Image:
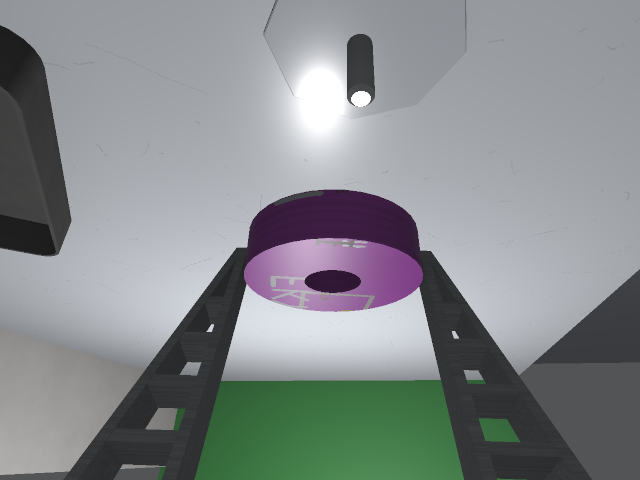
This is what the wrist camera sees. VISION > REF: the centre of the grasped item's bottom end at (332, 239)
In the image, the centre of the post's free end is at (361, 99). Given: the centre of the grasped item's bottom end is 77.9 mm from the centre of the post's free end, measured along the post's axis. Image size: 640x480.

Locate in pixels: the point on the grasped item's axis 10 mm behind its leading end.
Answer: (332, 268)
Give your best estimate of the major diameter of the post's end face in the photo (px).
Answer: 19 px
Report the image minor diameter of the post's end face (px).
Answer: 15 px
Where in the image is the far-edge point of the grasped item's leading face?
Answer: (335, 273)
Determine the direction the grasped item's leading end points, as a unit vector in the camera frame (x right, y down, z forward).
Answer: [0.02, -0.87, 0.50]
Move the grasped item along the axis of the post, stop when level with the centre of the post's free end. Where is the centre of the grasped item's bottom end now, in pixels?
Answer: (336, 71)
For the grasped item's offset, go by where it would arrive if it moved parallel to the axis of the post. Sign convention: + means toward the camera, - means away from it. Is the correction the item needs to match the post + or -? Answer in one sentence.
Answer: The correction is -.
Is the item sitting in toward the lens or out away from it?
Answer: in
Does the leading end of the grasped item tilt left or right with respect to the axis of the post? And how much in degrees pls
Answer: Left, 1°
